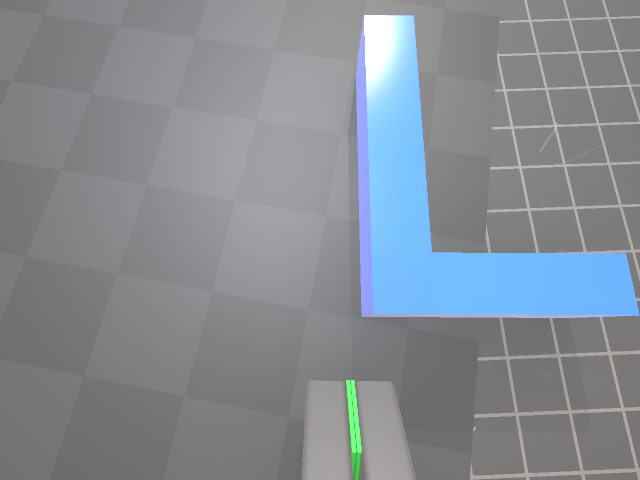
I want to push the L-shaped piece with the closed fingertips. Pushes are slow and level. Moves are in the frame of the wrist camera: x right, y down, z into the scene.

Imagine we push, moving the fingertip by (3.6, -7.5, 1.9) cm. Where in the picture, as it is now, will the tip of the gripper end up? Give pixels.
(435, 193)

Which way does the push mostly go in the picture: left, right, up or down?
up

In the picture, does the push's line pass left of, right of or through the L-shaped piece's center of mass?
Through it

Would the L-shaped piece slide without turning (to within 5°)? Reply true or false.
true
